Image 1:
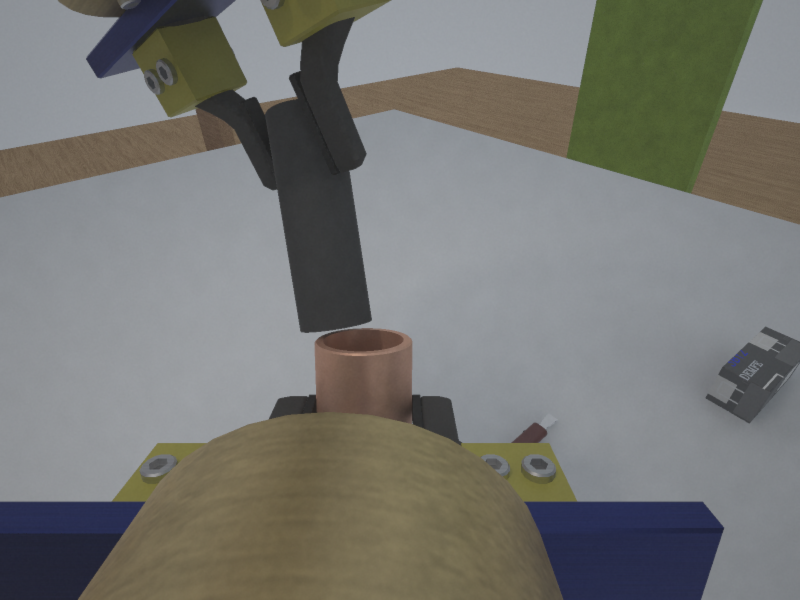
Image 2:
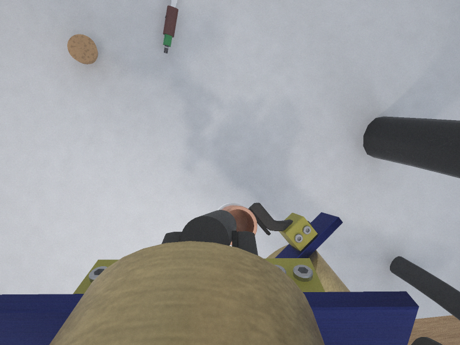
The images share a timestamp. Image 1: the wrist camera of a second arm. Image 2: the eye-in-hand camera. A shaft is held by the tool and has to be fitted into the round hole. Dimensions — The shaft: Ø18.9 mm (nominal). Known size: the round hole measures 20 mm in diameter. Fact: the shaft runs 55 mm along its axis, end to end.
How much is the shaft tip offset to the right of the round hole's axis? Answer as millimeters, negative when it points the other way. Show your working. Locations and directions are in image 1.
Tip at (336, 325), round hole at (363, 339)
Gap along the axis ≈ 1.9 mm
Pushed straight in, it lands at (336, 332)
Its miss has a component of 26.8 px left
Scale that way ≈ 3.93 px/mm
Offset = 26.8 / 3.93 = 6.8 mm
So: -6.8
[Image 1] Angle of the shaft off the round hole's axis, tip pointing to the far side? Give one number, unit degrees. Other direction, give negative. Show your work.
If it were straight, the shaft would be seen about 76° from end-on
It's seen about 84° from end-on
Its back end leans 84 - 76 = 8° to the far side, so its tip points to the near side
So: -8
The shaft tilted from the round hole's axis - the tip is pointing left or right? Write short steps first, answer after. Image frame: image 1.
Tip at (336, 325)
50 mm back along its center line: (306, 133)
If it were straight, that would be at (331, 125)
The difference has a component of 26.6 px left
At about 4.07 px/mm, that's 26.6 / 4.07 = 6.5 mm
Its back end leans asin(6.5 / 50) = 7° that way, so its tip points right
So: Right
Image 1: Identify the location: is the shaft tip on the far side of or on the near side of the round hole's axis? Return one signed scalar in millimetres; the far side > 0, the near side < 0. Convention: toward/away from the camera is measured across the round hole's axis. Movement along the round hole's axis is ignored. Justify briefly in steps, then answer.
Tip at (336, 325), round hole at (363, 339)
Gap along the axis ≈ 1.9 mm
Pushed straight in, it lands at (336, 332)
Its miss has a component of 8.1 px to the far side
Scale that way ≈ 1.01 px/mm
Offset = 8.1 / 1.01 = 8.0 mm
So: 8.0
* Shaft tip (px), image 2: (220, 226)
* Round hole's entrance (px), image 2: (237, 225)
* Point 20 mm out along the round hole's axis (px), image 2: (242, 229)
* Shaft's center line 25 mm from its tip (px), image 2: (215, 231)
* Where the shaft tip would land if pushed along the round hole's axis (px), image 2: (220, 225)
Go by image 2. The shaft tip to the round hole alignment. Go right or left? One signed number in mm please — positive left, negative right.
-10.5
